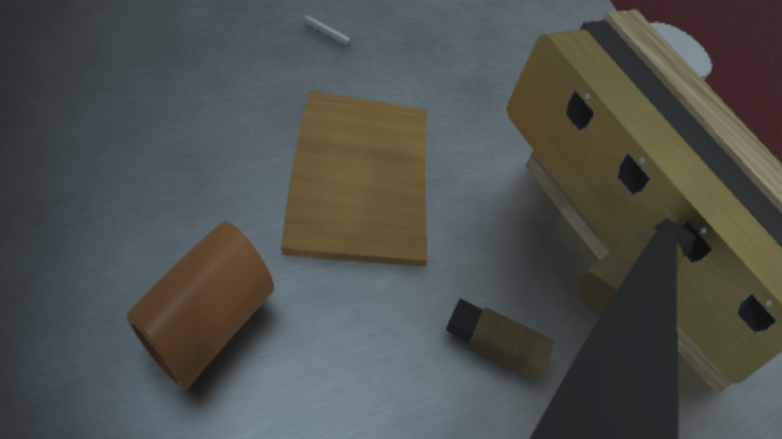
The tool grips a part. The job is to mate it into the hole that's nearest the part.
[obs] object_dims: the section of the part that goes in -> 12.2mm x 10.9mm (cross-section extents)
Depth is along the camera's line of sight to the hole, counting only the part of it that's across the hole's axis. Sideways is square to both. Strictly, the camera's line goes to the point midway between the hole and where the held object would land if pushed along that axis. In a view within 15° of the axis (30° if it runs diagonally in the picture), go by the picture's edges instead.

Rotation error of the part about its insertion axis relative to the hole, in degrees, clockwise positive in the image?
-17
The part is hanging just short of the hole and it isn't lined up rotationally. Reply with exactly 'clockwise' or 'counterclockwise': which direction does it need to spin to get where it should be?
clockwise
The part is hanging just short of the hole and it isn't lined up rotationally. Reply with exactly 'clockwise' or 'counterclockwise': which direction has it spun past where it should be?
counterclockwise
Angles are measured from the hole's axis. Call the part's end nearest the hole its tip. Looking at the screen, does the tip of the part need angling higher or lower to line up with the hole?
Lower
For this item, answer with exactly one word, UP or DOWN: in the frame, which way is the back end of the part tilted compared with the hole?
DOWN
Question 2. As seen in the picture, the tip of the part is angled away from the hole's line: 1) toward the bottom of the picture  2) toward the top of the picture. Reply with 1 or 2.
2
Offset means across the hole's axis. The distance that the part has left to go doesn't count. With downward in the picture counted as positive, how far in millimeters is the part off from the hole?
-4.2 mm
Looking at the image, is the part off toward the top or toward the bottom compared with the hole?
It's off toward the top of the image.
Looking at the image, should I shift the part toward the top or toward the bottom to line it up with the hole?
Shift it toward the bottom of the image.
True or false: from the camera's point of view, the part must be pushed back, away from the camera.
False
